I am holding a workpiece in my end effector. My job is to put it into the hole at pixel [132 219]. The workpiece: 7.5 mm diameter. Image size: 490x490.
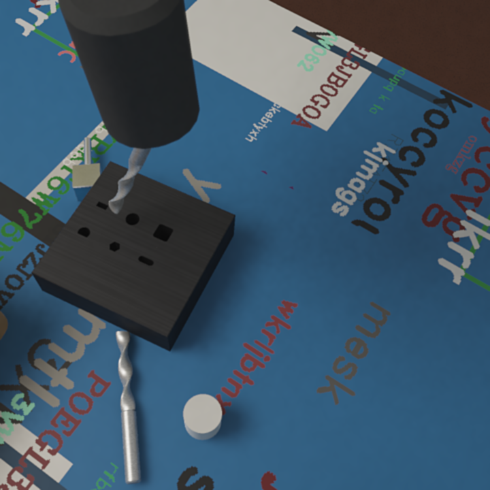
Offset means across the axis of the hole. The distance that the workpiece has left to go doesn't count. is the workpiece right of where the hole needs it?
no

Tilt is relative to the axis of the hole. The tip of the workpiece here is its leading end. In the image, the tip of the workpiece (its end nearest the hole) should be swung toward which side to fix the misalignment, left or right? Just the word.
right

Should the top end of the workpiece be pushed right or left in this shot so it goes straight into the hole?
Left.

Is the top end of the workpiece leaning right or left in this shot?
Right.
